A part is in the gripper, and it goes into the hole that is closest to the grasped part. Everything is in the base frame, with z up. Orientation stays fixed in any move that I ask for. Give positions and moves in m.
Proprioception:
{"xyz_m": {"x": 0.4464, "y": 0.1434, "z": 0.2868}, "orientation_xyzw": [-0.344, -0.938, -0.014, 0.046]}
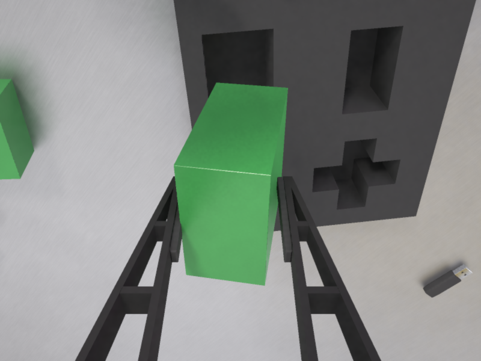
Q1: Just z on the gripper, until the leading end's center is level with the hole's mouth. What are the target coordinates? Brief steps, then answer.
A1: Now at {"x": 0.4464, "y": 0.1434, "z": 0.2868}
Move by {"x": 0.0000, "y": 0.0000, "z": -0.0425}
x: 0.4464 + 0.0000 = 0.4464
y: 0.1434 + 0.0000 = 0.1434
z: 0.2868 - 0.0425 = 0.2443
Final answer: {"x": 0.4464, "y": 0.1434, "z": 0.2443}
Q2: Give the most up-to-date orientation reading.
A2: [-0.344, -0.938, -0.014, 0.046]
